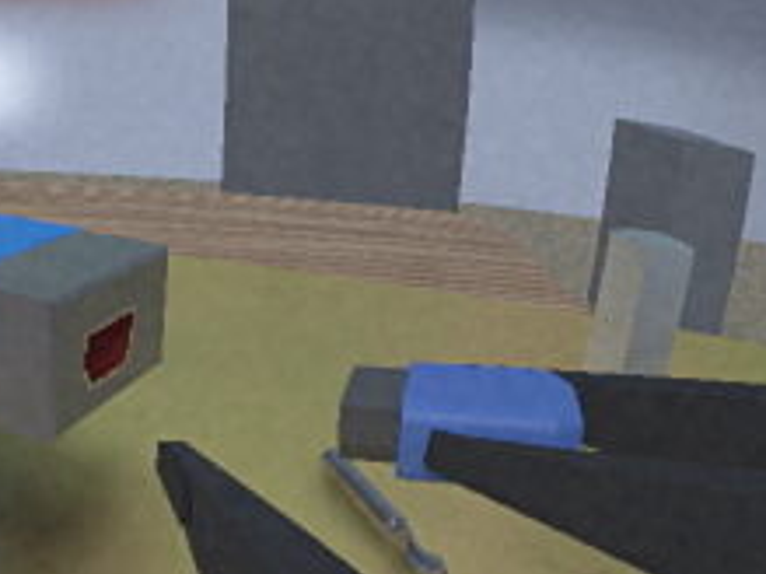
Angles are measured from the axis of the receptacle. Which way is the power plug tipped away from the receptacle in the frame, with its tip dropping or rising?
dropping

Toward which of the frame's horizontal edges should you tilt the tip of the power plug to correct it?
Toward the top edge

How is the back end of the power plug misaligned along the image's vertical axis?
Tilted up
